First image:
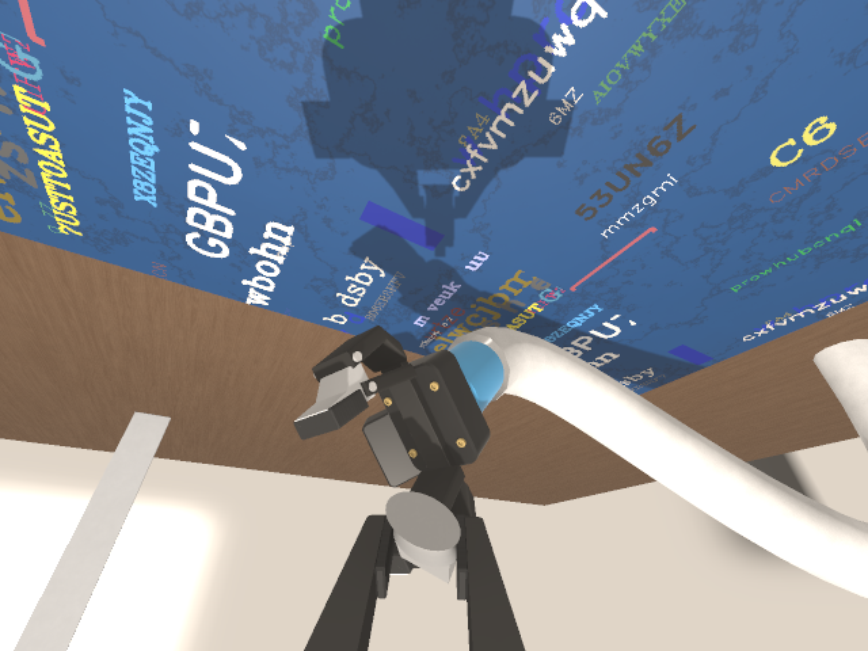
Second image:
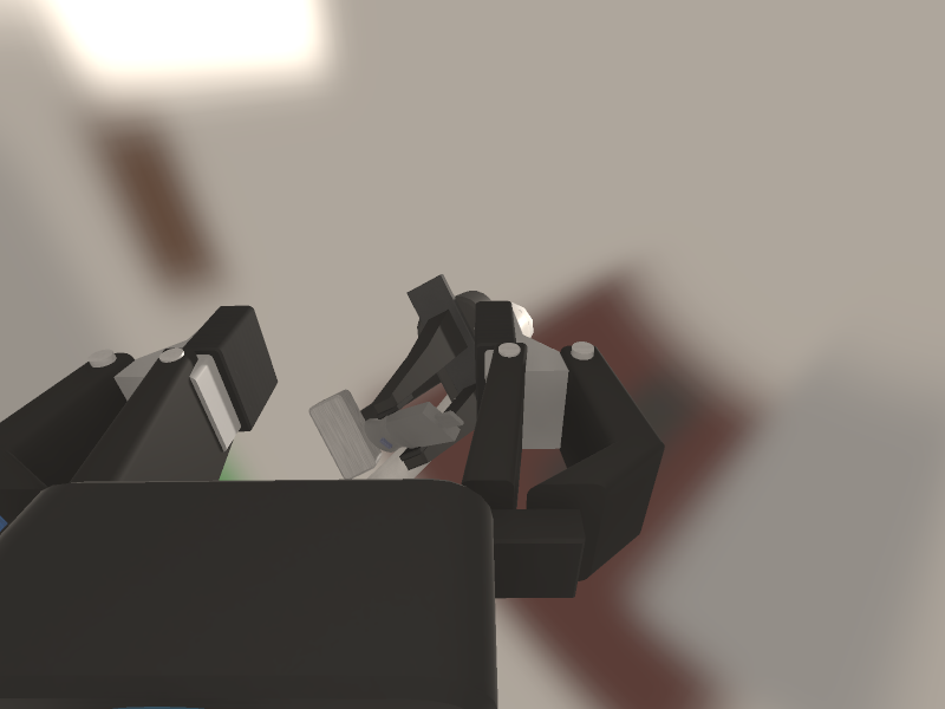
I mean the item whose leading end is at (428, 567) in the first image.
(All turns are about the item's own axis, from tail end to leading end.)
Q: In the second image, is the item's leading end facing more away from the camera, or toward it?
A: Toward
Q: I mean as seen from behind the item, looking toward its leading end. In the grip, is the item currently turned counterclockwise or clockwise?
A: Clockwise
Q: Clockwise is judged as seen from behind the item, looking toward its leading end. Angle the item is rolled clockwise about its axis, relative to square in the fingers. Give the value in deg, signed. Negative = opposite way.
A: 24
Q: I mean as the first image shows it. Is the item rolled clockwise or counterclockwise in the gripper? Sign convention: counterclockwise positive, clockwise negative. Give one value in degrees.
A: -24
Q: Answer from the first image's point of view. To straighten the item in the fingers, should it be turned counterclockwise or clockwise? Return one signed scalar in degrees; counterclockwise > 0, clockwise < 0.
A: 24
